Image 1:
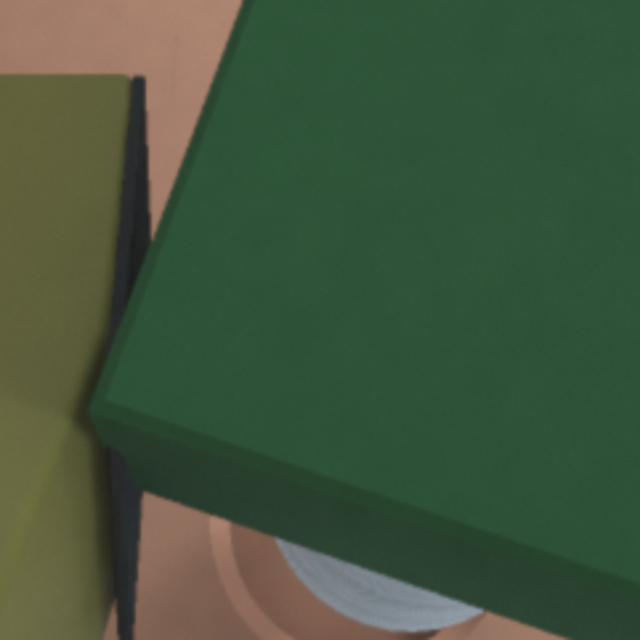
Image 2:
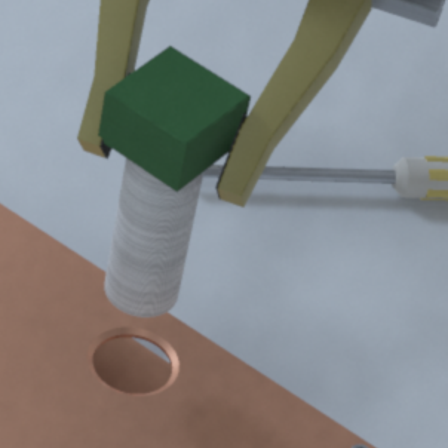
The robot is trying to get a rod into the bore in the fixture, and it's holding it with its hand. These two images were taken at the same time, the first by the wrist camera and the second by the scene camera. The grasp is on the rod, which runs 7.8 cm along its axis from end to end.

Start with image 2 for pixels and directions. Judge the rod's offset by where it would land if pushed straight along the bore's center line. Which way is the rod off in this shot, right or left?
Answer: It's off to the left.
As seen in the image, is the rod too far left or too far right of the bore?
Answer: Too far left
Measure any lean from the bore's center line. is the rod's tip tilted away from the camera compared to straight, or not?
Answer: yes
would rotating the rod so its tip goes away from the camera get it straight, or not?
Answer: no
